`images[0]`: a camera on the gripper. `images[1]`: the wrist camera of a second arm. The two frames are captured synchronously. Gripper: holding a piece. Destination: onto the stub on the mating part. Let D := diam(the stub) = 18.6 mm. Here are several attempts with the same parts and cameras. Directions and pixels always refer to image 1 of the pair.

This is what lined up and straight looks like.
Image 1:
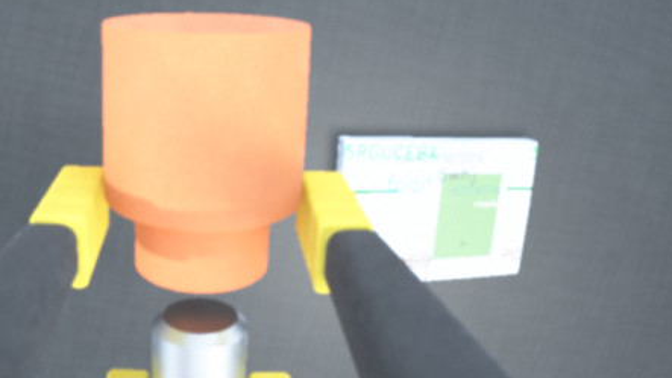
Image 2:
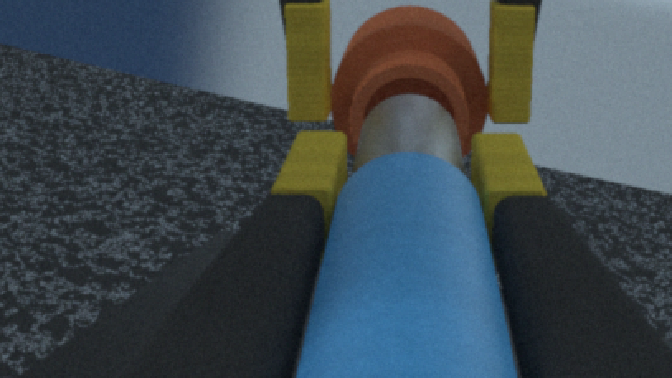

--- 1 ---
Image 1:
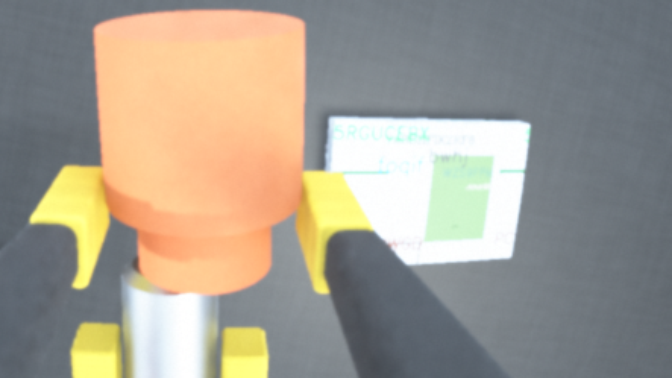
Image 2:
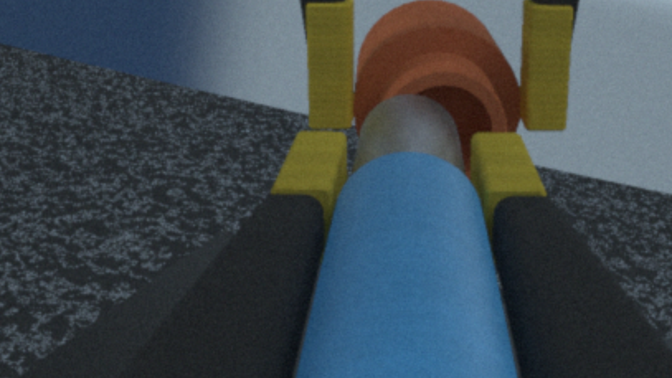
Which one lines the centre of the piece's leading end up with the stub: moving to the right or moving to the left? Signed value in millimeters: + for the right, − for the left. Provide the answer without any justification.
-6
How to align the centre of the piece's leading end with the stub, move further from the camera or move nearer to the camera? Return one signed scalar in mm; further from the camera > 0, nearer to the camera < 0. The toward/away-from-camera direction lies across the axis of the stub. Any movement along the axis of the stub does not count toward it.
1
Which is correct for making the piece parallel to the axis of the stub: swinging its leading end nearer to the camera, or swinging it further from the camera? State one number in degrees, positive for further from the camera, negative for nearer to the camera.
-3
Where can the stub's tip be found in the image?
(170, 263)
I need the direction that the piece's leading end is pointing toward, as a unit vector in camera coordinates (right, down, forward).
[0.02, 0.96, 0.29]

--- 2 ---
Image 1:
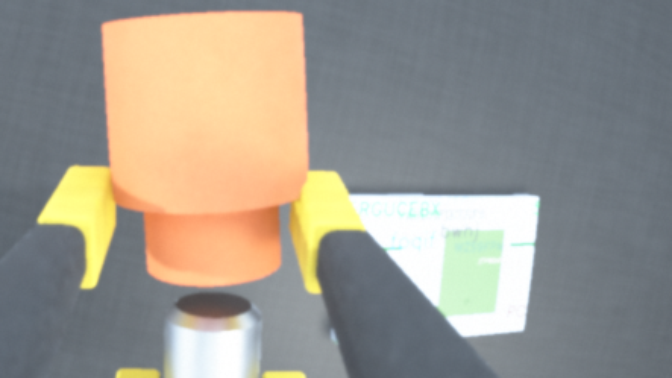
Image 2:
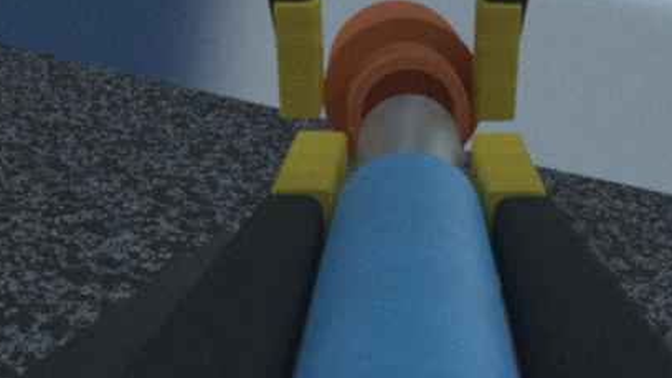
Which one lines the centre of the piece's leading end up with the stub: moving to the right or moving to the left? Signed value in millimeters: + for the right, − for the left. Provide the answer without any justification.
0
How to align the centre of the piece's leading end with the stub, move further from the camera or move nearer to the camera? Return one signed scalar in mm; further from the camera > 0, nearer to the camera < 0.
2
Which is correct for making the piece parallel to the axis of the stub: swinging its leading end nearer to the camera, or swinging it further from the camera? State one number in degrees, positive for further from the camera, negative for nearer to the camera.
1
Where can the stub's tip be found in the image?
(213, 304)
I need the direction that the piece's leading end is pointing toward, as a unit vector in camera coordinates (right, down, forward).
[0.05, 0.99, 0.09]

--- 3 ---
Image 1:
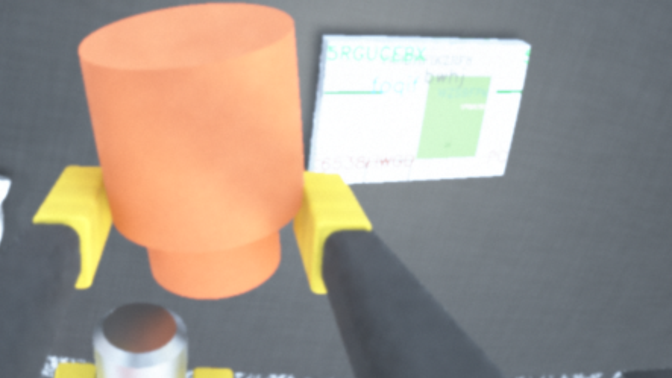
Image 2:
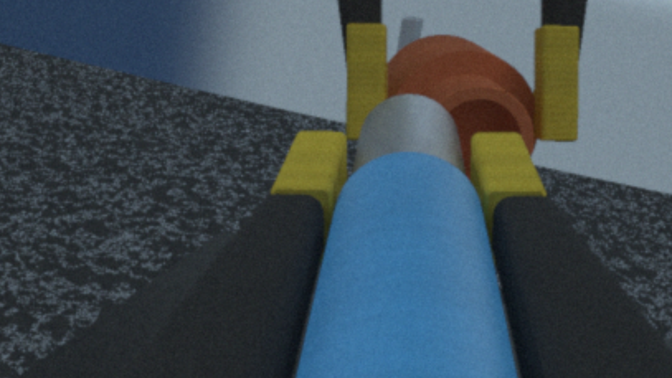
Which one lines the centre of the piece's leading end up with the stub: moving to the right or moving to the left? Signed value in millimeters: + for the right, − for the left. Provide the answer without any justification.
-15
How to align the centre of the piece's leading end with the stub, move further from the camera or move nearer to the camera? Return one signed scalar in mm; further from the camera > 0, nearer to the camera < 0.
-5
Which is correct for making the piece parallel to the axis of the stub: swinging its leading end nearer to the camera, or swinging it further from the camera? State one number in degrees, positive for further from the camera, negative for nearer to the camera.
4
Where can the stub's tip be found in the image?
(139, 327)
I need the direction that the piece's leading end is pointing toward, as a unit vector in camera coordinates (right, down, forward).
[0.12, 0.91, 0.40]
